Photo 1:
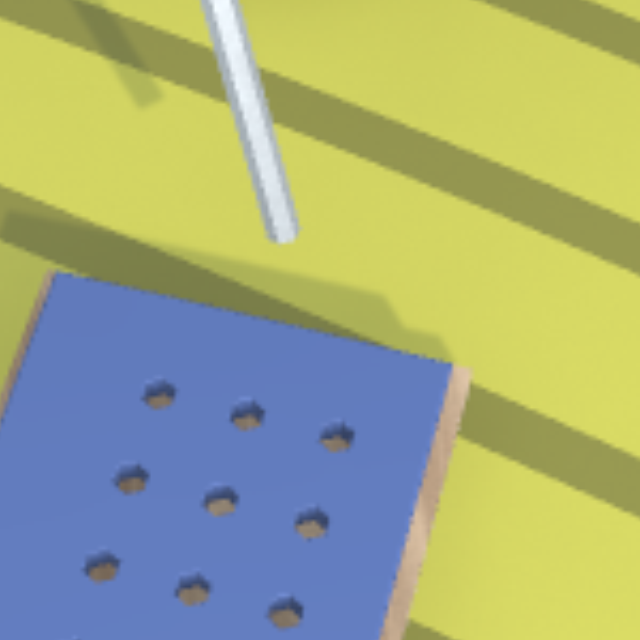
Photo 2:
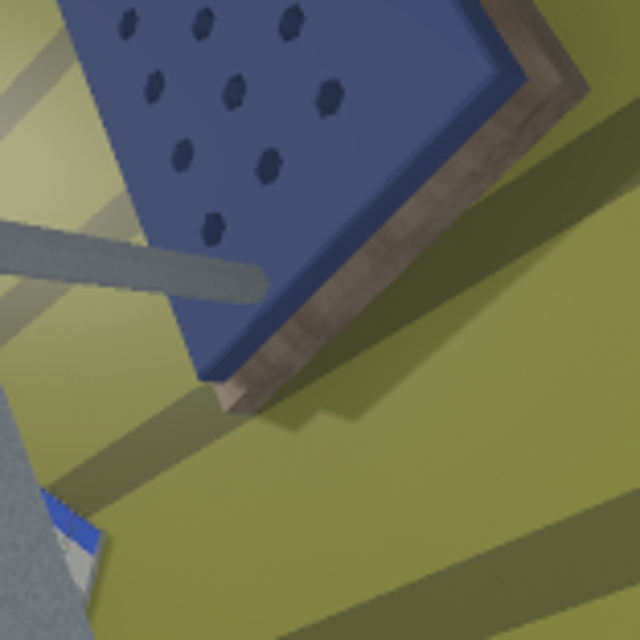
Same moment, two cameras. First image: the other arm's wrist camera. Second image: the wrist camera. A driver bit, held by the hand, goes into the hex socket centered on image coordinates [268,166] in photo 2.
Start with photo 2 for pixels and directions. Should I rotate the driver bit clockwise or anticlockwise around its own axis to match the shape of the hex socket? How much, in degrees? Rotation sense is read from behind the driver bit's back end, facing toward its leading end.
Can't tell exactly from this view: probably between 13° clockwise and 19° anticlockwise. A closer look or another angle would help.
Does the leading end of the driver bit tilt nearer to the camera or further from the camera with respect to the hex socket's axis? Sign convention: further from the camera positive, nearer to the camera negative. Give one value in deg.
+26
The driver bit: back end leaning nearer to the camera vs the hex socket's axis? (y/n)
Yes
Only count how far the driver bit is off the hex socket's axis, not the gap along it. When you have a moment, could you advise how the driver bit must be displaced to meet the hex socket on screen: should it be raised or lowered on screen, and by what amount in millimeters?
Raised, 11.4 mm
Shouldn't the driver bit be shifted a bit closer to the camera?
No
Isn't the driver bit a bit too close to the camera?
Yes
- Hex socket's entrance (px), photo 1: (247, 414)
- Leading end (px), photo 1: (284, 235)
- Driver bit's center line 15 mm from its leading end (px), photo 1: (253, 121)
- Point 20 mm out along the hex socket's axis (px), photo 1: (244, 323)
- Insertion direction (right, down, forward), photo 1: [-0.01, 0.31, 0.95]
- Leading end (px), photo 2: (252, 285)
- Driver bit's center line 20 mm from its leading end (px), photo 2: (147, 269)
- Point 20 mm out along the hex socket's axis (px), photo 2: (106, 131)
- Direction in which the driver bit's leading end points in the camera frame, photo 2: [0.53, 0.07, 0.84]
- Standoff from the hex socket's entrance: 10.0 mm
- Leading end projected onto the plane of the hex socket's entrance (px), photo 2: (333, 298)
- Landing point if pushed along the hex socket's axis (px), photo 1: (284, 282)
